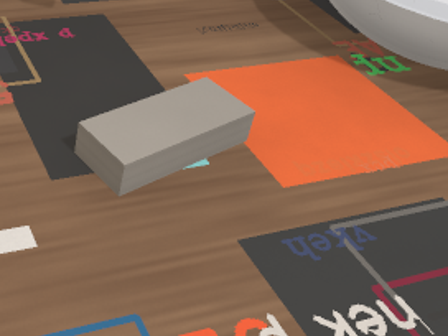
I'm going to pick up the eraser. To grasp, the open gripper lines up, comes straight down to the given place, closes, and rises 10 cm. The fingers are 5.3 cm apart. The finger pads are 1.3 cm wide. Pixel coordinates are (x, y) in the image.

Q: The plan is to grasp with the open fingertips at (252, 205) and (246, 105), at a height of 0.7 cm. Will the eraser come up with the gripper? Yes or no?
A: No
